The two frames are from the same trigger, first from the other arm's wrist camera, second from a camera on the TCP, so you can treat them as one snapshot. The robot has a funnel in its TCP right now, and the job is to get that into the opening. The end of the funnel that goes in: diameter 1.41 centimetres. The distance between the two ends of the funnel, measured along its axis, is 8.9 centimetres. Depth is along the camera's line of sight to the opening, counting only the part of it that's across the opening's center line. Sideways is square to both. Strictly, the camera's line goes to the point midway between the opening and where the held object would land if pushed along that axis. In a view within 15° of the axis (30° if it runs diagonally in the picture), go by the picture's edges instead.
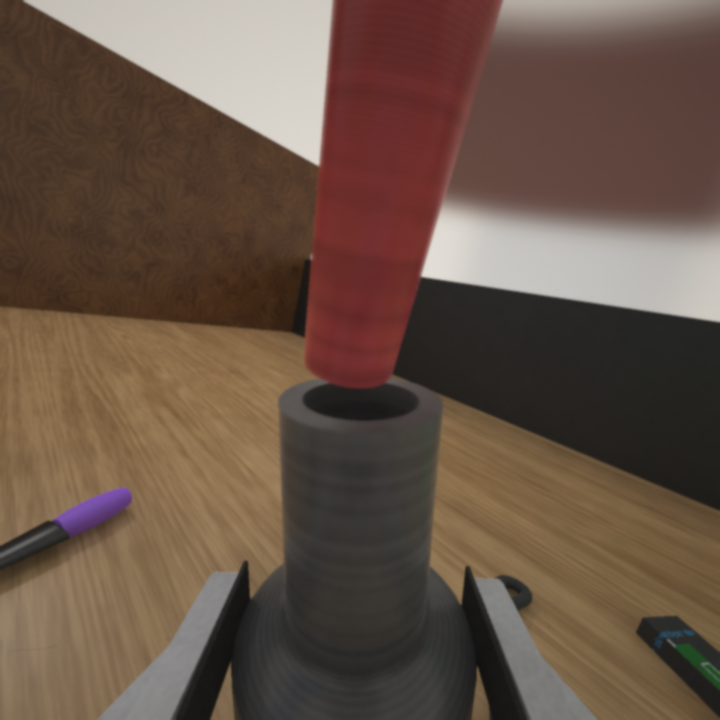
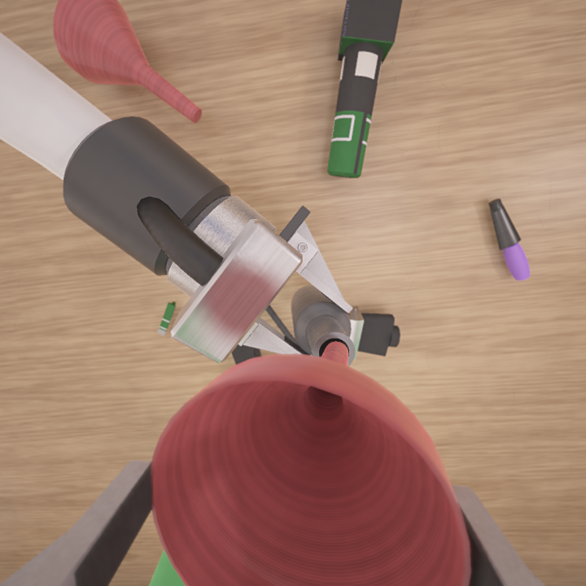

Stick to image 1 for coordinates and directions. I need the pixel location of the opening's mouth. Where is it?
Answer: (360, 397)
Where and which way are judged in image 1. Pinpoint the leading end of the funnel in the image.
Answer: (348, 363)
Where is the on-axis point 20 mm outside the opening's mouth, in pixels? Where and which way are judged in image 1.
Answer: (364, 238)
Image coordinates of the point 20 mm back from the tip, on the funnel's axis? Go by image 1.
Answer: (381, 189)
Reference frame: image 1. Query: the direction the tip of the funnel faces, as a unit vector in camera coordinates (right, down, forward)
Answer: [-0.18, 0.87, 0.45]
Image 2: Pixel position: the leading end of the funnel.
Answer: (336, 352)
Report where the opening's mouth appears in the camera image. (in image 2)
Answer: (334, 352)
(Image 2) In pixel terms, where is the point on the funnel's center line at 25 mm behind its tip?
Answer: (330, 374)
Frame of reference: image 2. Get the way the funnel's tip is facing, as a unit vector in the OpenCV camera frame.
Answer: [0.24, -0.13, 0.96]
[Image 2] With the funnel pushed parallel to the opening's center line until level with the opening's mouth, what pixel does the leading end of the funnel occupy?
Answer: (334, 349)
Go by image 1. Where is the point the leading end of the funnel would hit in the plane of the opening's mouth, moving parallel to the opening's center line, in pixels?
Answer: (347, 399)
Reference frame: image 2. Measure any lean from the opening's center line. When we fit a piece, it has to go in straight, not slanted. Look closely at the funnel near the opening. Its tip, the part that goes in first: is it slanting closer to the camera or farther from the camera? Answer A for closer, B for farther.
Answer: B
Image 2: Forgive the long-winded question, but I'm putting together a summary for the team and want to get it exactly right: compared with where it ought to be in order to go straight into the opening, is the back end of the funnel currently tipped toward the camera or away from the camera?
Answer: Toward
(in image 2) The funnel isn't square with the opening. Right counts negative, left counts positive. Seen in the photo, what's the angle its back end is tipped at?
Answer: 14°
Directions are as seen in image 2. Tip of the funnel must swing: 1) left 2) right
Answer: 1
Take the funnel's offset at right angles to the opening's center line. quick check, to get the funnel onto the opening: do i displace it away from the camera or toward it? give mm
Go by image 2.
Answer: away from the camera, 1.6 mm
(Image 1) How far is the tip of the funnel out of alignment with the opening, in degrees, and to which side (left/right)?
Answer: 9 degrees, left
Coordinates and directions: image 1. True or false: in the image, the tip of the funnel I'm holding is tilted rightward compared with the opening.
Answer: False
